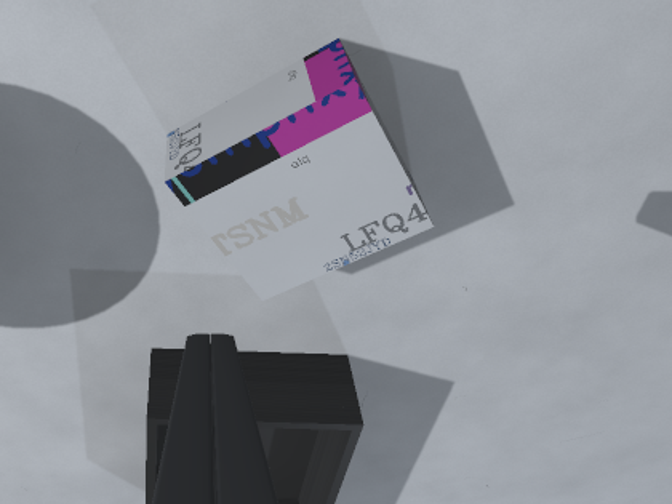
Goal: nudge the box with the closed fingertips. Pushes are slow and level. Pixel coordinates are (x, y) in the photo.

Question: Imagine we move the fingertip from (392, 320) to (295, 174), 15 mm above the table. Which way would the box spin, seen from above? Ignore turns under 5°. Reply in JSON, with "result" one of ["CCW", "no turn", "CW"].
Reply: {"result": "no turn"}
